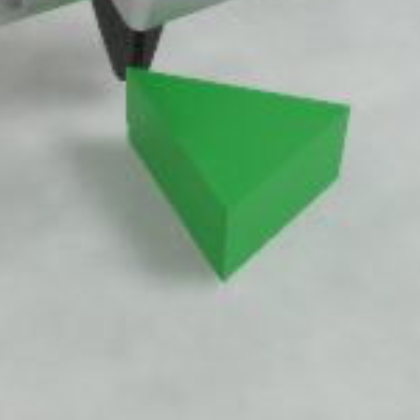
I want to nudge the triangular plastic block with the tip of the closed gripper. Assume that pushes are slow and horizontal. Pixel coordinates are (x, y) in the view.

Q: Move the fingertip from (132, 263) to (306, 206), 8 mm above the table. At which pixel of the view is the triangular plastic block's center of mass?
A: (230, 161)

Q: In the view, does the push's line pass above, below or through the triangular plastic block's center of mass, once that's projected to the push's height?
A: Below it

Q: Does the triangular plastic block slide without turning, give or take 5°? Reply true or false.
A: false
